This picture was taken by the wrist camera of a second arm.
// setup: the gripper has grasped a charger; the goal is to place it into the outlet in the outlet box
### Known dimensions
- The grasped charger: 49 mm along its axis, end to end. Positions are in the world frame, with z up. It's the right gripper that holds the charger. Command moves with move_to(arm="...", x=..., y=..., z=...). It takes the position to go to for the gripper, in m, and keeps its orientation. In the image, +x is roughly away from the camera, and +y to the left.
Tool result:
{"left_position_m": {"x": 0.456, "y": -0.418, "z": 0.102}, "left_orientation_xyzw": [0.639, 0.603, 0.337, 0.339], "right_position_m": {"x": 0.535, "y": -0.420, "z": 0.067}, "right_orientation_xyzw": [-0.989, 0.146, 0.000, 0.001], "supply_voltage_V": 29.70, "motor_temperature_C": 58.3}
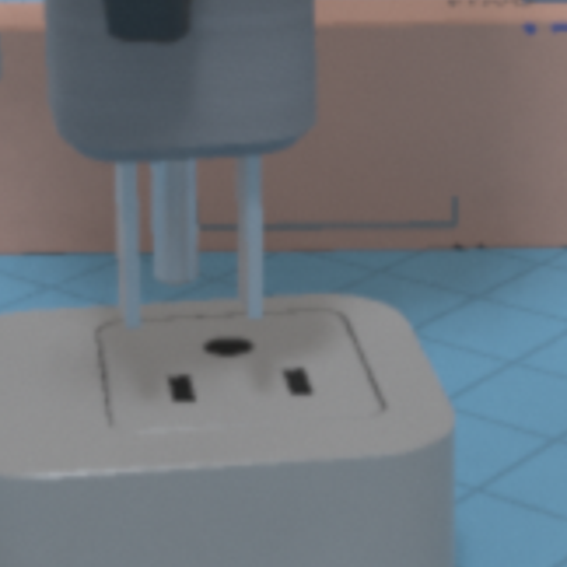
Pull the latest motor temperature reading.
58.3 C
